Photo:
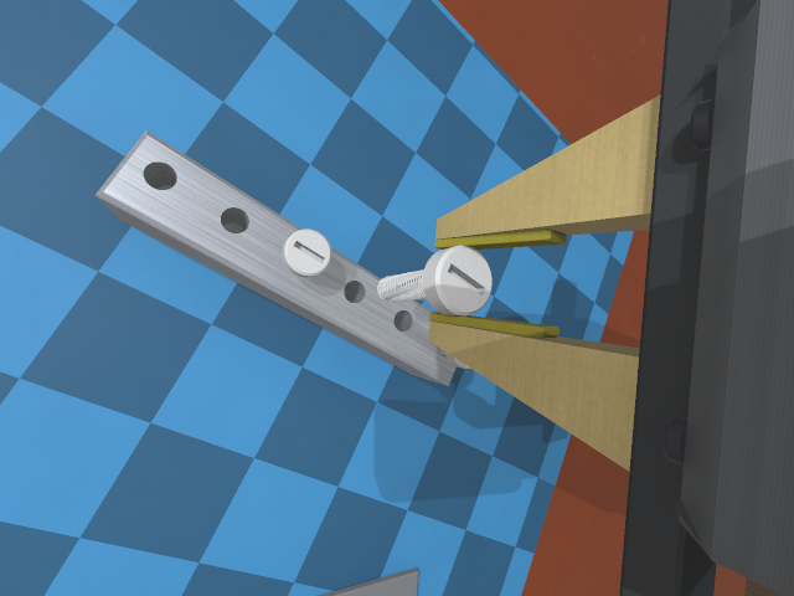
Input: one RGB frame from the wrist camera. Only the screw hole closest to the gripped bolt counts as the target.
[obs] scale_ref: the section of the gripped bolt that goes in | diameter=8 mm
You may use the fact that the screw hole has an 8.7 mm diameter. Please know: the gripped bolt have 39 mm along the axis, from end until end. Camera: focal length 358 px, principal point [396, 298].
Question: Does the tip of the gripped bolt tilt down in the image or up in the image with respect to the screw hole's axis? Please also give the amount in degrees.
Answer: up, 1°

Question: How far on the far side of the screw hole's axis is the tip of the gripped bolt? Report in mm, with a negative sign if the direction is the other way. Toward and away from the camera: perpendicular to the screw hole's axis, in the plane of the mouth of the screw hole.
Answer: -0.1

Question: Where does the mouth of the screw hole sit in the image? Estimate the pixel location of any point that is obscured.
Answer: [354, 291]

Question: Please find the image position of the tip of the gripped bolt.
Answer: [388, 289]

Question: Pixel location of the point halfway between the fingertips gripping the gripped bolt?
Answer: [440, 281]

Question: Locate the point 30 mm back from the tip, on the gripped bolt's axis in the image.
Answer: [443, 282]

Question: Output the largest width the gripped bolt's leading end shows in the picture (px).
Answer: 25 px

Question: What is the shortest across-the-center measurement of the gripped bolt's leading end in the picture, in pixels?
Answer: 22 px

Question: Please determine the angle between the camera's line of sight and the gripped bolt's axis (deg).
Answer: 26°

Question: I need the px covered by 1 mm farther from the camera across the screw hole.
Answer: 2.5

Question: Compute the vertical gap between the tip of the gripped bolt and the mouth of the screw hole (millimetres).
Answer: 30.0 mm

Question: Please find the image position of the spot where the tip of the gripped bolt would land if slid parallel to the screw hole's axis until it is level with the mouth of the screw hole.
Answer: [354, 293]

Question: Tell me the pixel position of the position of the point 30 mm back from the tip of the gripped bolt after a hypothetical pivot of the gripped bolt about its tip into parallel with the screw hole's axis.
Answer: [443, 281]
